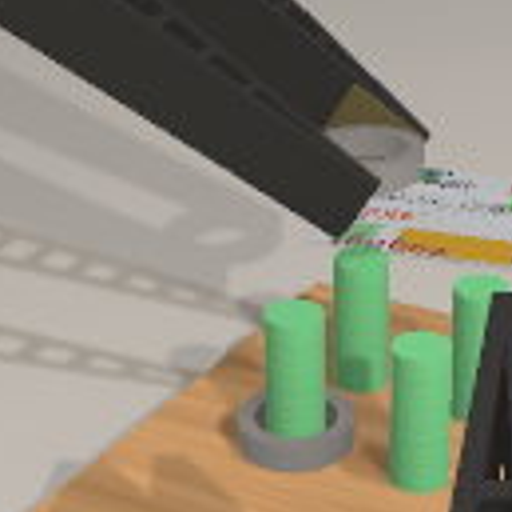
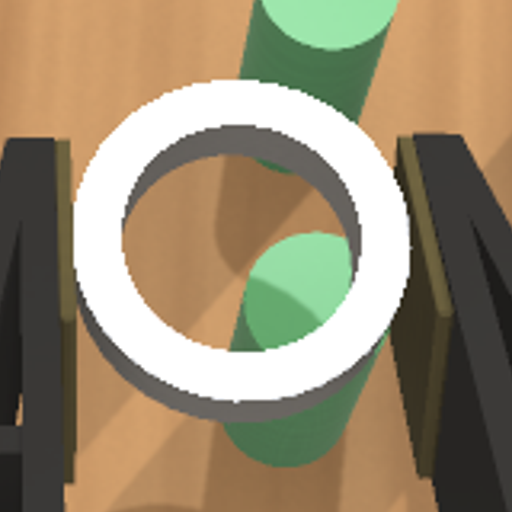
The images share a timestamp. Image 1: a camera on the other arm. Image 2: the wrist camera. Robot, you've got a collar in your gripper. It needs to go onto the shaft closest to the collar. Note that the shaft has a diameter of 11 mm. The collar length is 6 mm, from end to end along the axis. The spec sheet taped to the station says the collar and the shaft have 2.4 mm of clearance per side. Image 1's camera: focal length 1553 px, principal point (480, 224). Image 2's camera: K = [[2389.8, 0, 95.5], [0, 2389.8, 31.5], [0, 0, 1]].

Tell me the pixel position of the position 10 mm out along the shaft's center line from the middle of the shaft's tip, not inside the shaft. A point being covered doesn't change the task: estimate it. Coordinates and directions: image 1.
(361, 211)

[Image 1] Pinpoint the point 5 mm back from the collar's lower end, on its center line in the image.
(367, 148)

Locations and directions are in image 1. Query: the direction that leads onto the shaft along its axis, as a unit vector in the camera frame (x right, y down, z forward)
[-0.04, 0.91, 0.42]

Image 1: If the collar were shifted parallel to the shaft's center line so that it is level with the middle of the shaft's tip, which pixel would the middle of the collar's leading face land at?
(367, 241)

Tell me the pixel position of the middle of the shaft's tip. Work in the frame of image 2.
(318, 303)

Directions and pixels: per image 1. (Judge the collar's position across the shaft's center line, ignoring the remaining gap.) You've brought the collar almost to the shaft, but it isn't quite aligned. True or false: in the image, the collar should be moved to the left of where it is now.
True

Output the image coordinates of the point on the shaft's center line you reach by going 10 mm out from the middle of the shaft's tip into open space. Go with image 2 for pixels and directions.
(334, 259)

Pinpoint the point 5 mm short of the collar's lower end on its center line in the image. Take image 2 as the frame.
(240, 239)

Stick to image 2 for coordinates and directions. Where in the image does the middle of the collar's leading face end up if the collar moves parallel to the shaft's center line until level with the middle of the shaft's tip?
(219, 330)

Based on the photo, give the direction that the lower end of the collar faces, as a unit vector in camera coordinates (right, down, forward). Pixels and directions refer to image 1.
[-0.04, 0.91, 0.42]

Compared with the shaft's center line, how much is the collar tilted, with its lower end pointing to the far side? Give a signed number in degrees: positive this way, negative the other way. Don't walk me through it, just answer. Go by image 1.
0

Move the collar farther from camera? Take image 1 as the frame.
No

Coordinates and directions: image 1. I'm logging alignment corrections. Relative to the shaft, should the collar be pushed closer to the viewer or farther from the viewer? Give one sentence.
It should be pushed closer to the viewer.

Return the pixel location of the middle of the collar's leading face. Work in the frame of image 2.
(234, 264)

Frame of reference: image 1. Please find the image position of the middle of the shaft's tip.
(361, 258)

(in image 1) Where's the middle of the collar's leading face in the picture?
(367, 172)

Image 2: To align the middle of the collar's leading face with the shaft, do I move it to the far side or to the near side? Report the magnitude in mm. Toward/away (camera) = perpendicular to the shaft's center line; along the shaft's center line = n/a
Far side, 4 mm

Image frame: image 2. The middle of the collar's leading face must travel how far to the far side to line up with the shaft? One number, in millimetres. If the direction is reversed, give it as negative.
+4
